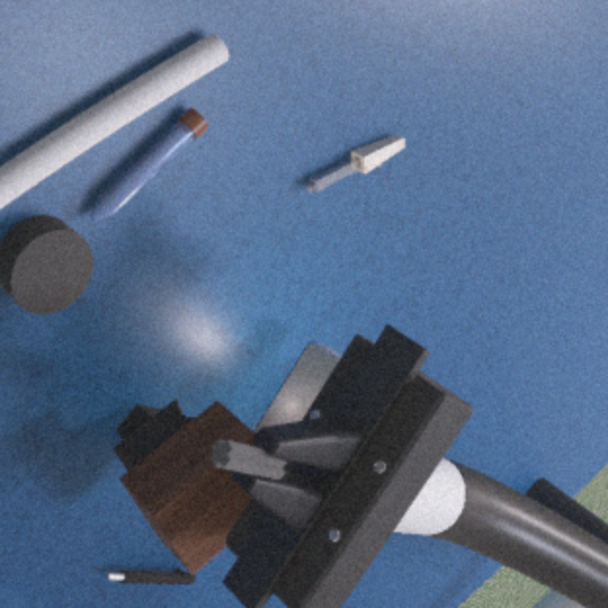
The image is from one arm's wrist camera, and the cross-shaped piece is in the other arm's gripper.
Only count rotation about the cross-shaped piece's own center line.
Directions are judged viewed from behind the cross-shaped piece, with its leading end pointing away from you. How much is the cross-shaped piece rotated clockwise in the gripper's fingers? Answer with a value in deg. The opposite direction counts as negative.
-16
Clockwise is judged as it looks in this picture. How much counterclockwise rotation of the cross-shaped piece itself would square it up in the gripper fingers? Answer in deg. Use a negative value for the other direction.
16
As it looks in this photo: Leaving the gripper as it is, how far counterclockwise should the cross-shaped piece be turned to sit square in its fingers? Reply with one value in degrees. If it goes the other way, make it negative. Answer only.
16
